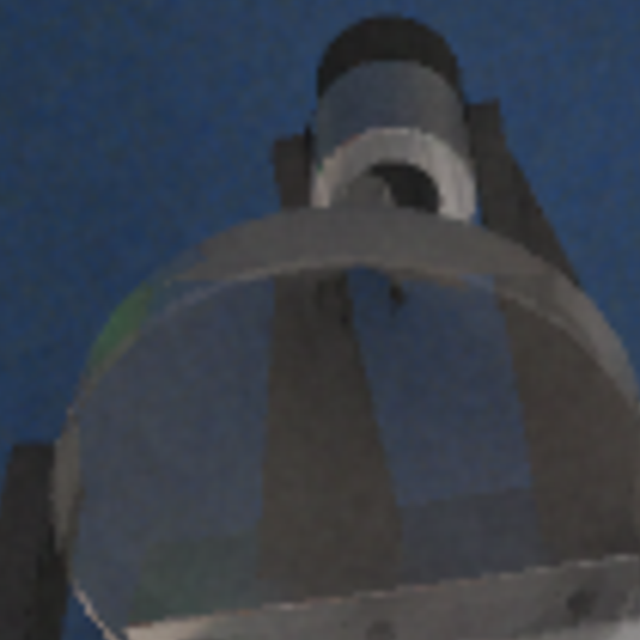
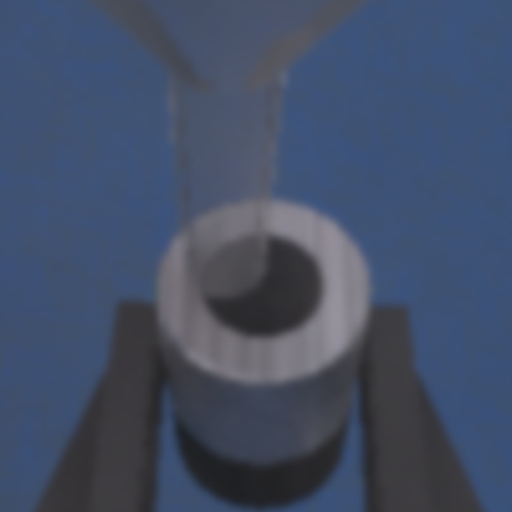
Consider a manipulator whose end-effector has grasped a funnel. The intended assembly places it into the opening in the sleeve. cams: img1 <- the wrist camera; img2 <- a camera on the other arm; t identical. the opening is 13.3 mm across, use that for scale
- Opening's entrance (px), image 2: (262, 284)

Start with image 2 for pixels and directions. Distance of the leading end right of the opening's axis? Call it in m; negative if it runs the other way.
-0.004

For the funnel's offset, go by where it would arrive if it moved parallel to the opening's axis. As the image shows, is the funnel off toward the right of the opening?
No
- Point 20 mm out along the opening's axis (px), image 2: (264, 167)
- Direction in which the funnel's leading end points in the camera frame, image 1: [-0.01, -0.54, 0.84]
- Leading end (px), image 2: (223, 266)
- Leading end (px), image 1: (360, 199)

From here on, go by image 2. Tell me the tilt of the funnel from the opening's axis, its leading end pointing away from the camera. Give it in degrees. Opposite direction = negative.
-8

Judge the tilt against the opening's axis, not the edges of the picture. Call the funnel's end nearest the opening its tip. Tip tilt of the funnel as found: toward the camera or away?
As found, the tip is tilted 8° toward the camera.
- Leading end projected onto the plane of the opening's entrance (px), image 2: (223, 270)
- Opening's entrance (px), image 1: (393, 201)
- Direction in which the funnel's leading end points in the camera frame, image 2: [-0.05, 0.66, 0.75]
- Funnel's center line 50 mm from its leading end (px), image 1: (358, 398)

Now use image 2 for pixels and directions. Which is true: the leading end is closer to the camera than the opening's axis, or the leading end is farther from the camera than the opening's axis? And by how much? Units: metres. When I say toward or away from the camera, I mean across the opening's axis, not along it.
Farther, 0.002 m

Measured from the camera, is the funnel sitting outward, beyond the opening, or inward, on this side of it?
Outward
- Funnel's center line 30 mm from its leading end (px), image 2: (226, 42)
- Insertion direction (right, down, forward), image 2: [-0.02, 0.56, 0.83]
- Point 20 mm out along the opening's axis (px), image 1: (396, 287)

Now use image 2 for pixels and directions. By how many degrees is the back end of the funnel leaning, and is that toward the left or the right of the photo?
2°, toward the right.

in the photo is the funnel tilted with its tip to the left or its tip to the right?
left
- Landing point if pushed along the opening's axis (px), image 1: (360, 197)
